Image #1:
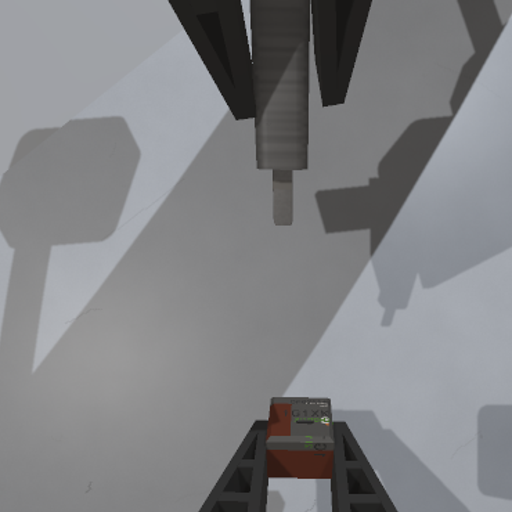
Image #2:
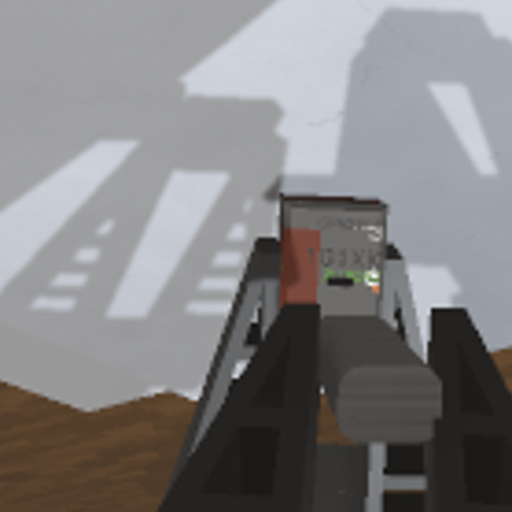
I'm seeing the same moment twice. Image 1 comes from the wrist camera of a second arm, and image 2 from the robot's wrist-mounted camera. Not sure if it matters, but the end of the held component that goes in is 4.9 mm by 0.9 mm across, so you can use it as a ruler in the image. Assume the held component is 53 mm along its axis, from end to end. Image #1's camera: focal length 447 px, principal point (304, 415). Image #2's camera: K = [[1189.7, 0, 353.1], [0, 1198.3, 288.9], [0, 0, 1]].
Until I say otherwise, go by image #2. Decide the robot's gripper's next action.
Move the held component 6.7 mm right and 1.8 mm down in the image. Then push it straight in.
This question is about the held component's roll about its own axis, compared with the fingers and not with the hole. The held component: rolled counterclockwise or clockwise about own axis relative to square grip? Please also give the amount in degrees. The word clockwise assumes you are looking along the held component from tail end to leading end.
Hard to tell from this view: somewhere between 26.0° clockwise and 12.0° counterclockwise. I'd look again from closer, or from another side.
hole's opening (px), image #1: (304, 421)
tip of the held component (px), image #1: (283, 225)
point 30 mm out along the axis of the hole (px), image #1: (306, 342)
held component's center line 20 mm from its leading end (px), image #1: (281, 135)
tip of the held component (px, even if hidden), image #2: (341, 331)
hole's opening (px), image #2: (340, 281)
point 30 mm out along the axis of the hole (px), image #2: (357, 306)
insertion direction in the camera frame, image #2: [-0.12, -0.16, 0.98]
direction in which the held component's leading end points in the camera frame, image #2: [-0.12, -0.13, 0.99]
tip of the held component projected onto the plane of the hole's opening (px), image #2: (309, 274)
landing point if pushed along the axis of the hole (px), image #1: (285, 419)
